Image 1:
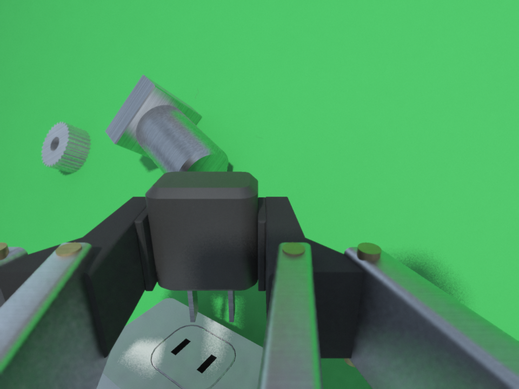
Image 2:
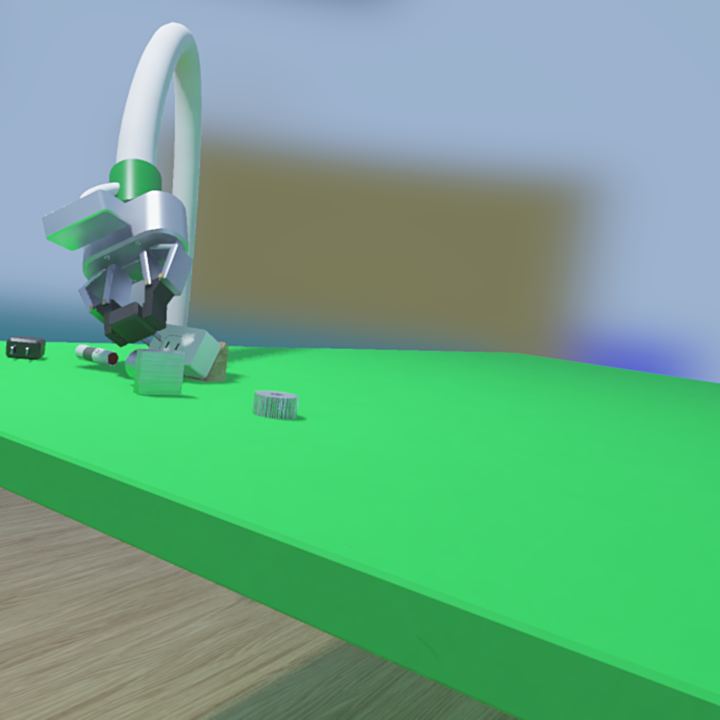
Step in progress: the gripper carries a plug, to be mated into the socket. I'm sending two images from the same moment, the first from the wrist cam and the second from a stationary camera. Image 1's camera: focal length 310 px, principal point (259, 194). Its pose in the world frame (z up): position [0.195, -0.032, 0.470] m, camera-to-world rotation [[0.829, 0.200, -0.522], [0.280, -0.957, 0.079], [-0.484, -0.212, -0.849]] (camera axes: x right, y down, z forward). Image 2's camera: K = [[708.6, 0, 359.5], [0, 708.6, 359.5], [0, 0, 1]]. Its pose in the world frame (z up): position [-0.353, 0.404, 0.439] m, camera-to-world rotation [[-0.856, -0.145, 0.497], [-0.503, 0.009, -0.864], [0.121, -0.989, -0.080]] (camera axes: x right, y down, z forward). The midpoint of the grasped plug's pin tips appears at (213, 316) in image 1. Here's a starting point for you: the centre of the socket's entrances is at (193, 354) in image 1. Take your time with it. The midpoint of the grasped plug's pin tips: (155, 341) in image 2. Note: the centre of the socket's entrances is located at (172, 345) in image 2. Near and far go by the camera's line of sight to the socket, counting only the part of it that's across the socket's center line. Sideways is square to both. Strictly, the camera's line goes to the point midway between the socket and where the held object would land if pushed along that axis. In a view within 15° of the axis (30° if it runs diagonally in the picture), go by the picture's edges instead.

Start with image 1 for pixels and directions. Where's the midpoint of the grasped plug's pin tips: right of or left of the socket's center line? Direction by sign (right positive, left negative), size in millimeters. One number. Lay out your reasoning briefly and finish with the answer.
Tip at (213, 316), socket at (193, 354)
Gap along the axis ≈ 15.6 mm
Pushed straight in, it lands at (215, 350)
Its miss has a component of 22.7 px right
Scale that way ≈ 2.92 px/mm
Offset = 22.7 / 2.92 = 7.8 mm
Answer: 7.8

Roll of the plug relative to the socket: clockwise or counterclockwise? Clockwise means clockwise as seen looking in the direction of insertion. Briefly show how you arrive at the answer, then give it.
Across its tip, its midline runs from (192, 316) to (234, 316)
Matched to the socket, that would run from (198, 307) to (229, 324)
So it's rolled about 34° counterclockwise
Answer: counterclockwise

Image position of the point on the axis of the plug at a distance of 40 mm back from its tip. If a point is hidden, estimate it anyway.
(206, 207)

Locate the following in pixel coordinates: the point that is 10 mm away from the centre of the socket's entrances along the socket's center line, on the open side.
(191, 332)

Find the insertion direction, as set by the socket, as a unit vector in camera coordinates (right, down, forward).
[0.00, 0.93, 0.36]

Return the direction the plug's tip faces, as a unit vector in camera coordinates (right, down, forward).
[0.00, 0.93, 0.36]

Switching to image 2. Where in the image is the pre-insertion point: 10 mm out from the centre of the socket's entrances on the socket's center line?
(165, 340)

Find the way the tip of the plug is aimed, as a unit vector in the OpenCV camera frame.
[0.37, 0.49, 0.79]

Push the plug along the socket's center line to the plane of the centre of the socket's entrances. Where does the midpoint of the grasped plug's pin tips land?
(165, 350)
